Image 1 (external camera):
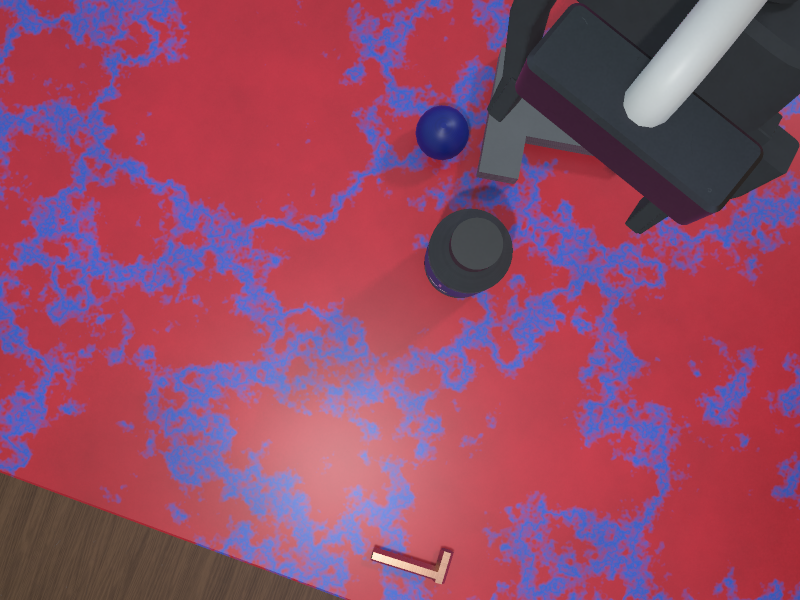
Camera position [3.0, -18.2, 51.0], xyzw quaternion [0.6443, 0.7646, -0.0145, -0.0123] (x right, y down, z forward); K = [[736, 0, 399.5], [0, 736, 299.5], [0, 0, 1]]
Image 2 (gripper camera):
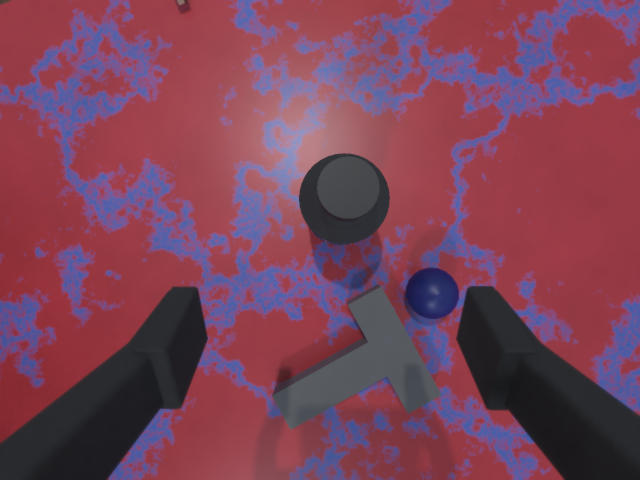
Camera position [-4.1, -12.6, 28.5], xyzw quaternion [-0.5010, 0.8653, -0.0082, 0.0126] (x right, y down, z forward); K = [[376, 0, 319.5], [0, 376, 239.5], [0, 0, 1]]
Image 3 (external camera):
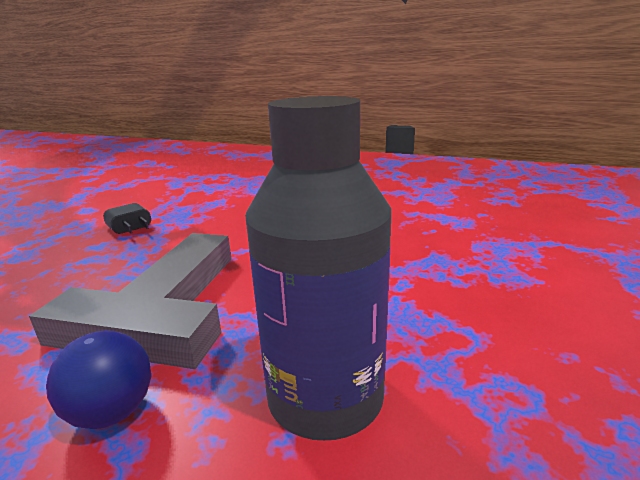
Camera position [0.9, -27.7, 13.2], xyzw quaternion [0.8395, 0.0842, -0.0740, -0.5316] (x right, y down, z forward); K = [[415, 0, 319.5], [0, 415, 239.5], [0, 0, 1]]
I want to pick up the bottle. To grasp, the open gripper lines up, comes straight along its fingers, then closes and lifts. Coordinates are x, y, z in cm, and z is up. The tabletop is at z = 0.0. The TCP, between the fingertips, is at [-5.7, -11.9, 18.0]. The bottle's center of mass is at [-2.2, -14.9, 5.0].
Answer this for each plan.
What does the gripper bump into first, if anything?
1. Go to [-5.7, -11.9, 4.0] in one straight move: Nothing
